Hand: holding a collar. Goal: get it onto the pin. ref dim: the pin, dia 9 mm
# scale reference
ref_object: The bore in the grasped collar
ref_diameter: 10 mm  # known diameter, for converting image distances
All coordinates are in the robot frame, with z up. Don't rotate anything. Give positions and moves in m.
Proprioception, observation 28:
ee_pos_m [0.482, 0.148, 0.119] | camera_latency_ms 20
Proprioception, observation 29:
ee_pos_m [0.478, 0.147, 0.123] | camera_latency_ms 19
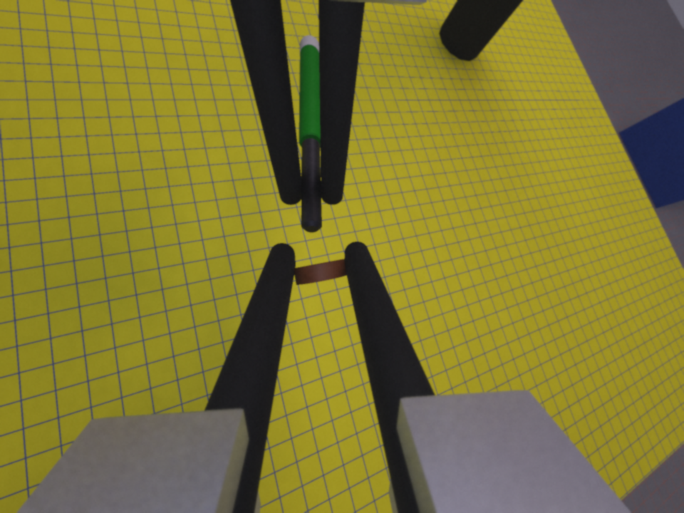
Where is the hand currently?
[0.478, 0.147, 0.123]
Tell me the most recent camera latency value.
19 ms
